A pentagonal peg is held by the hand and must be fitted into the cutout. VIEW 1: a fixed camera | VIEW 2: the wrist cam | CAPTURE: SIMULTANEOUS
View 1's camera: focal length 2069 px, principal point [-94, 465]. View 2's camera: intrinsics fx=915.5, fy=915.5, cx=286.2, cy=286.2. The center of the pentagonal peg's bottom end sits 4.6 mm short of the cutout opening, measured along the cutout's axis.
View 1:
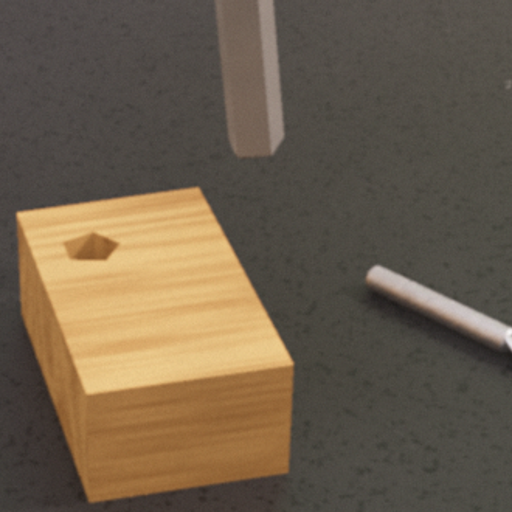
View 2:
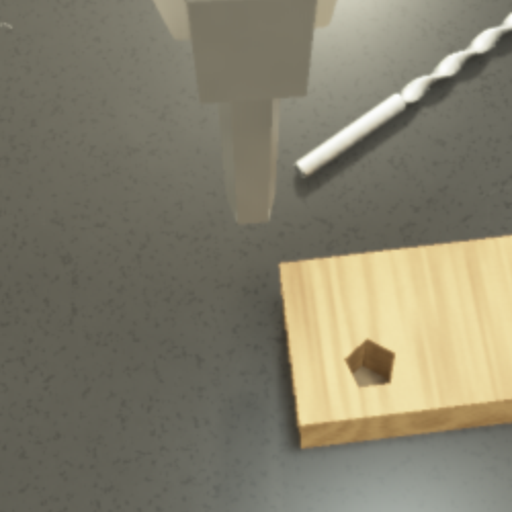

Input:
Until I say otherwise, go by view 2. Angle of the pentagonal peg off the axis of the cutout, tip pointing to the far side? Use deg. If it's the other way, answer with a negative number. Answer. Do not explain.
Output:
7
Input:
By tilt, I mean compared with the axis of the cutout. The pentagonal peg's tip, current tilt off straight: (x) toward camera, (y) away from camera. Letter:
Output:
y
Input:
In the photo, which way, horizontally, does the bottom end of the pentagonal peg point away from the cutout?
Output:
Left
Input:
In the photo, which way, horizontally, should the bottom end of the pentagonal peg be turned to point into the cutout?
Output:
Right
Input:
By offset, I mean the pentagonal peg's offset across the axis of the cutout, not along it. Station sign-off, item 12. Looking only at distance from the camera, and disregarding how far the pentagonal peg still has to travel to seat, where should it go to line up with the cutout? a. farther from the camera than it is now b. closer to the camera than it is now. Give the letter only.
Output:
b
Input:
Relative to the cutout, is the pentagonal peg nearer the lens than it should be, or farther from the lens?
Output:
Farther
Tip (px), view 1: [256, 146]
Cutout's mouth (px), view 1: [90, 247]
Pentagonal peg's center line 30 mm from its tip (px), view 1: [243, 8]
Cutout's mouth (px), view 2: [371, 364]
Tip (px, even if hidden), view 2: [251, 204]
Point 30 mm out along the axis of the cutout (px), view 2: [381, 314]
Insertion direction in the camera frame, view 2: [0.02, 0.37, 0.93]
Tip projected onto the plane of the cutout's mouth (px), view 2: [252, 214]
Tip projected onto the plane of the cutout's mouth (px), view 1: [255, 167]
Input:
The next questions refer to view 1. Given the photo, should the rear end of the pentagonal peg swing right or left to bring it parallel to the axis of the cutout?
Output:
Right
